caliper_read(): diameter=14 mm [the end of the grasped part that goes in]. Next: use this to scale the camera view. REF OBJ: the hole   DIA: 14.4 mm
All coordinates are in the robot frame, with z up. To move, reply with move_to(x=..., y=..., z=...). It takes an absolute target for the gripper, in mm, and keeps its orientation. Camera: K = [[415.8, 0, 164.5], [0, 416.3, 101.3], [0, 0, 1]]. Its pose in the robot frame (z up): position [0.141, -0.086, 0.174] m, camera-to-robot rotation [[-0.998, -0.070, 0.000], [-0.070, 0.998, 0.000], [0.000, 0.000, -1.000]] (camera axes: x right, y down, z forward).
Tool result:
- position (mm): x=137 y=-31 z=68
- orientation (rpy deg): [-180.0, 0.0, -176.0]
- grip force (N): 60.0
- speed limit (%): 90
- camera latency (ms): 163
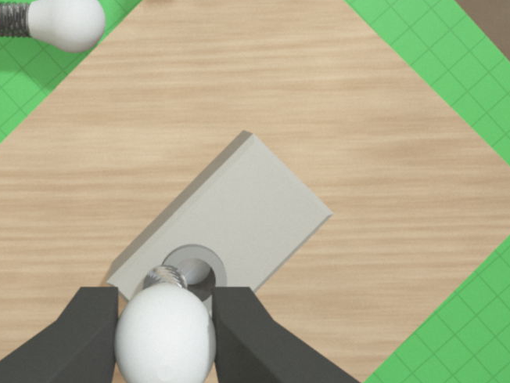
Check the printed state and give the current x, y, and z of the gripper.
x=137 y=-31 z=68

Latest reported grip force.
60.0 N
